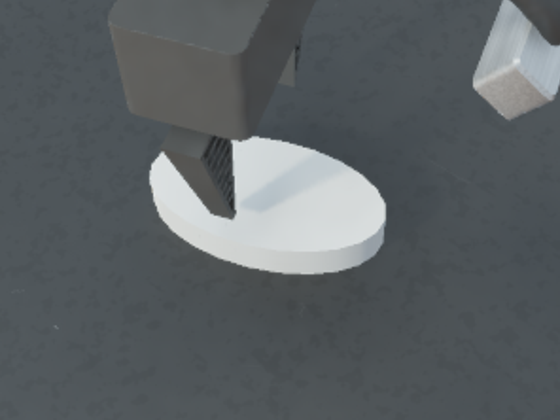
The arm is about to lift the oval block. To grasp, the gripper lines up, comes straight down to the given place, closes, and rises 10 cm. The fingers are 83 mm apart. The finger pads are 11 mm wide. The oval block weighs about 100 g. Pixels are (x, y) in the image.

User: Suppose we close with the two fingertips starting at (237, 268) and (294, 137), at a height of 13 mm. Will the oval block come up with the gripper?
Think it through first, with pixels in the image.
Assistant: Way in: clear.
The fingers overlap it by 6 mm from their tips.
Width at the pads: 63 mm
Once gripped, the pads press on it head-on.
Weight: about 100 g
Center of mass: (267, 203), 0 mm horizontally from the middle of where it's gripped
The pads can hold that.
Answer: Yes.
